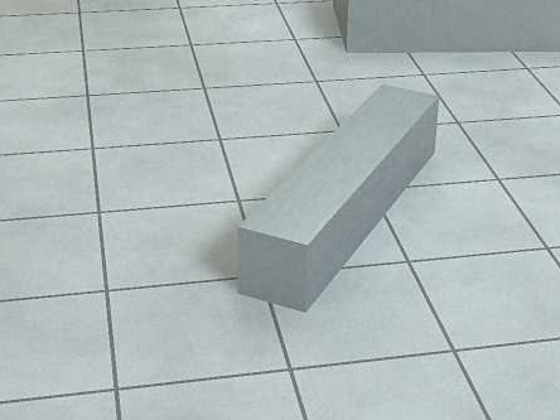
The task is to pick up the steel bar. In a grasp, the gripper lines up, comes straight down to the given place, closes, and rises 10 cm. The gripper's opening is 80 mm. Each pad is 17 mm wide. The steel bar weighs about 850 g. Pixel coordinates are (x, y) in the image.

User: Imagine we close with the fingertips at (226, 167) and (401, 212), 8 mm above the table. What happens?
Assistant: It's held firmly, and lifts cleanly.
